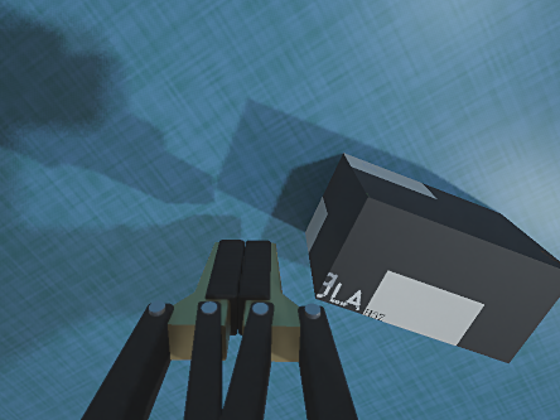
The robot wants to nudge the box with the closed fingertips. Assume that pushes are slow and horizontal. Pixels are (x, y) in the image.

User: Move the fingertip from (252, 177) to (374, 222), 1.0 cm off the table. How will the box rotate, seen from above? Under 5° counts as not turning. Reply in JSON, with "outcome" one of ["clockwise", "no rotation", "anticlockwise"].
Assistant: {"outcome": "no rotation"}
